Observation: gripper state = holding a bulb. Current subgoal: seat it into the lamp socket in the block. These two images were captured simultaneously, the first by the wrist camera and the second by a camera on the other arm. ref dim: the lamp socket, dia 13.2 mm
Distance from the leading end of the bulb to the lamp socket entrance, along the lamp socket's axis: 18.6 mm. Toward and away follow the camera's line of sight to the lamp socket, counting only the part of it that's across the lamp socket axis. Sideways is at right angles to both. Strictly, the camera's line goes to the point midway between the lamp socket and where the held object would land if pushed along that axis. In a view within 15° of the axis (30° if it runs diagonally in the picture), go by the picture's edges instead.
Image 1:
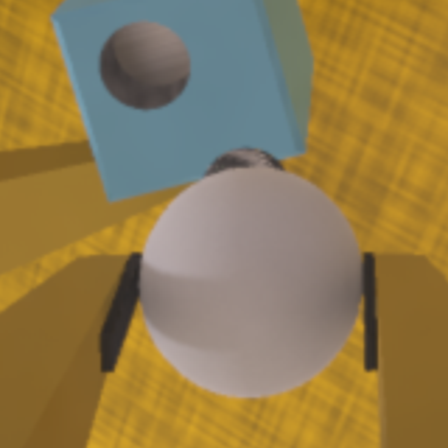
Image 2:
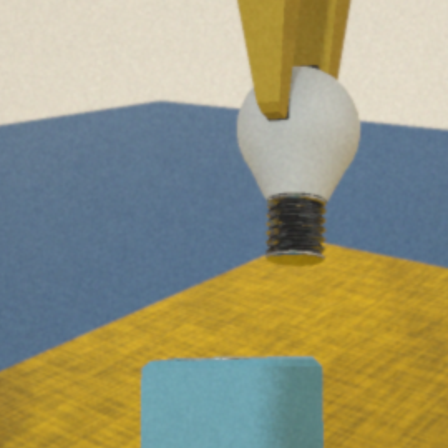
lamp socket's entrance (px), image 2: (212, 359)
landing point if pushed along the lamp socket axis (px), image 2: (296, 356)
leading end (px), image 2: (295, 260)
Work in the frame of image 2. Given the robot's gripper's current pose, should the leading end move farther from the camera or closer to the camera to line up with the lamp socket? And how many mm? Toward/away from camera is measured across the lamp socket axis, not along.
closer, 12 mm
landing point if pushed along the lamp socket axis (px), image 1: (255, 140)
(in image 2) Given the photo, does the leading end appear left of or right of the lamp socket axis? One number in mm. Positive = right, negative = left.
15
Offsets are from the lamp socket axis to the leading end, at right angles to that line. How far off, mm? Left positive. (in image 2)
-15 mm
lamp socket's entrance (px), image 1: (144, 66)
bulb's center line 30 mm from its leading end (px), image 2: (299, 114)
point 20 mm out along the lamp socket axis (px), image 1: (121, 109)
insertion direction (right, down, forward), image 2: [0.01, 1.00, -0.09]
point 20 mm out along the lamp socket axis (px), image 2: (212, 246)
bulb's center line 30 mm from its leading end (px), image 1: (253, 293)
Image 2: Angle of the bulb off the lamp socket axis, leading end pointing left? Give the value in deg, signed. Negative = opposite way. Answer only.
2
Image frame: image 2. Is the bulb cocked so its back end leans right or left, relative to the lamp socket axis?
right
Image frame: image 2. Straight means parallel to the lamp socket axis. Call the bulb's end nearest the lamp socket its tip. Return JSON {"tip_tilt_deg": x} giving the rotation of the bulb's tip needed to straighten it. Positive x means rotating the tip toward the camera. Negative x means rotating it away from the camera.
{"tip_tilt_deg": -5}
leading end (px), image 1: (245, 188)
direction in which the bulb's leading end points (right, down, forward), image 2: [-0.02, 0.98, -0.18]
